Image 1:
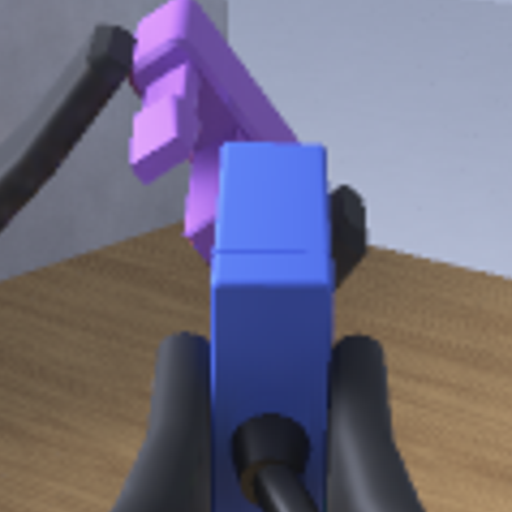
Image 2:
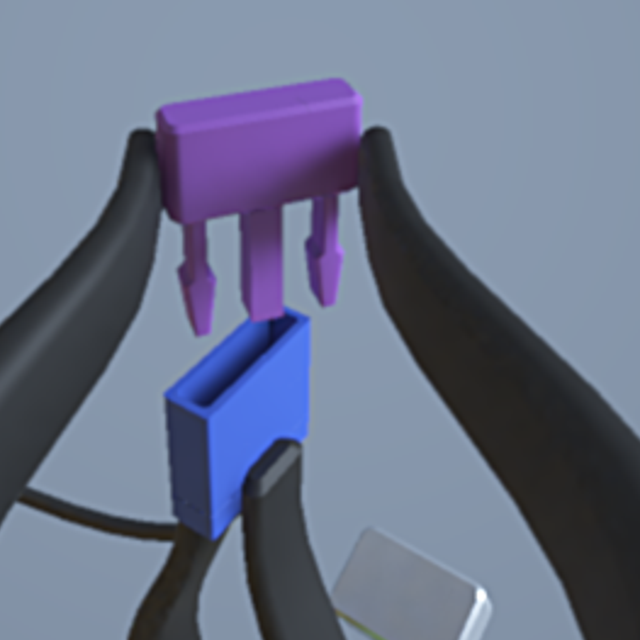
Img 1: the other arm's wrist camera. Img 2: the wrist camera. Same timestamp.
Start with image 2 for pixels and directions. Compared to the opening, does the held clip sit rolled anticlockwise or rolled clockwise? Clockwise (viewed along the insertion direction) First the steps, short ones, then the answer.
Across its leading end, its midline runs from (190, 326) to (329, 293)
Matched to the opening, that would run from (216, 350) to (302, 272)
So it's rolled about 35° clockwise
Final answer: Clockwise
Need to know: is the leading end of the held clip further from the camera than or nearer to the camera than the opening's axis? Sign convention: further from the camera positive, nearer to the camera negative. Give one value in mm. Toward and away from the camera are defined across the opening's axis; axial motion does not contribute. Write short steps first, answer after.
Image 2: leading end at (261, 309), opening at (240, 354)
Image 1: leading end at (222, 239), opening at (272, 288)
Let g be the gap along the axis, d the offset away from image 2's camera, and s the offset to the right in image 2
s ≈ 4.1 mm
In image 2 it looks 8.0 mm out along the axis: 0.75 g + 0.66 d - 0.01 s = 8.0
In image 1 it looks -6.0 mm across the axis (right is positive): 0.6 d - 0.8 s = -6.0
Solving: g = 14.7 mm, d = -4.5 mm
Final answer: -4.5
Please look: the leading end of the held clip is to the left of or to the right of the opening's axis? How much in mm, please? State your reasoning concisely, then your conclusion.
Leading end at (261, 309), opening at (240, 354)
Gap along the axis ≈ 14.7 mm
Pushed straight in, it lands at (262, 369)
Its miss has a component of 21.2 px to the right
Scale that way ≈ 5.12 px/mm
Offset = 21.2 / 5.12 = 4.1 mm
Final answer: 4.1 mm right
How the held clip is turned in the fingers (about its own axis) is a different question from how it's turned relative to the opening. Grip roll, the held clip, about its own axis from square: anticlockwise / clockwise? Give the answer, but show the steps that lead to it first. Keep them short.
Across its leading end, its midline runs from (190, 326) to (329, 293)
Square in the fingers, that would run from (188, 310) to (335, 308)
So it's rolled about 19° anticlockwise
Final answer: Anticlockwise
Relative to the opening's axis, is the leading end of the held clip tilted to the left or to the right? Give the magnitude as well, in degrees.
0°
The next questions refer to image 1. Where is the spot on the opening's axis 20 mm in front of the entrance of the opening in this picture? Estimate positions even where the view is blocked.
(273, 213)
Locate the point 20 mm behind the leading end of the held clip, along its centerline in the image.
(227, 172)
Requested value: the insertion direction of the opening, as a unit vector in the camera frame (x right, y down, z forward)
[0.01, 0.47, -0.88]
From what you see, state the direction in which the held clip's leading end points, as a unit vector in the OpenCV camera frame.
[0.01, 0.47, -0.88]
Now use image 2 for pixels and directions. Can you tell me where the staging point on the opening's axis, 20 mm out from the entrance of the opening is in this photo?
(239, 272)
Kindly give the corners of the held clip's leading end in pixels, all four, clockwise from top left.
(185, 314), (323, 283), (336, 304), (195, 337)
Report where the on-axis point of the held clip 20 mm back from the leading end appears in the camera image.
(261, 220)
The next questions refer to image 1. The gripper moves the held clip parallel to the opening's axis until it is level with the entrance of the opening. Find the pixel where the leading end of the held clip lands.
(218, 296)
